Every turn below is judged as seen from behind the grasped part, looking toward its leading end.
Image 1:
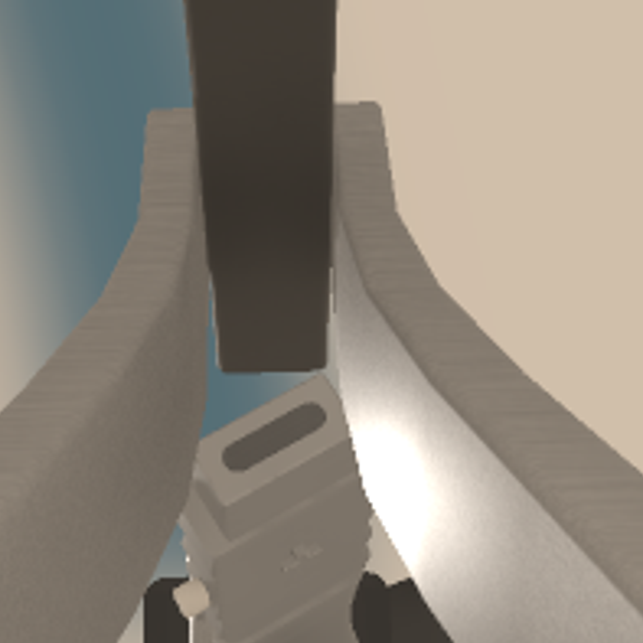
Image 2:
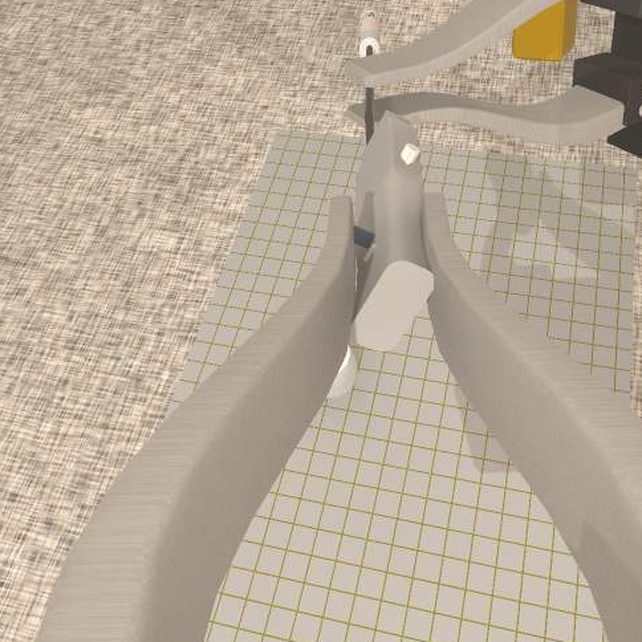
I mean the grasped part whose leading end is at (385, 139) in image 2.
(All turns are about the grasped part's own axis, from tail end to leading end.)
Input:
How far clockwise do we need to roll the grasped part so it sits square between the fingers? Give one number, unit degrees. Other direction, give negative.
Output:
-29

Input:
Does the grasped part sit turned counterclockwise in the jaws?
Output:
no
